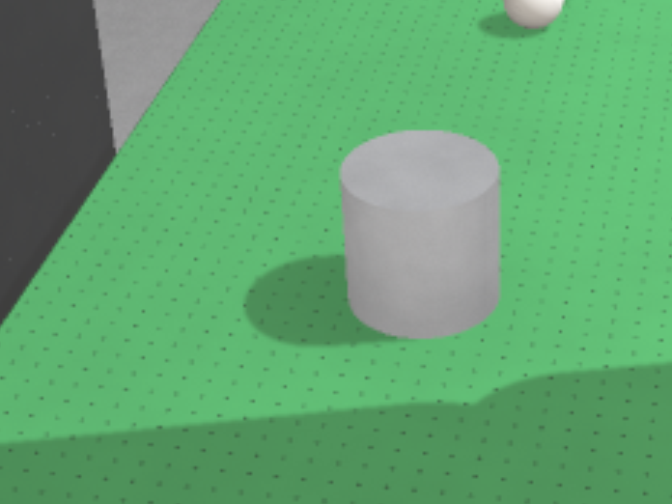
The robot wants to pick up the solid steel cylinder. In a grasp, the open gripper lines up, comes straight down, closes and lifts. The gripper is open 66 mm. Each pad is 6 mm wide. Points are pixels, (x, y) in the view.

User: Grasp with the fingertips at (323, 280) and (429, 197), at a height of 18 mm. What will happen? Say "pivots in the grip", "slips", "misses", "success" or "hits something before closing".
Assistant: slips
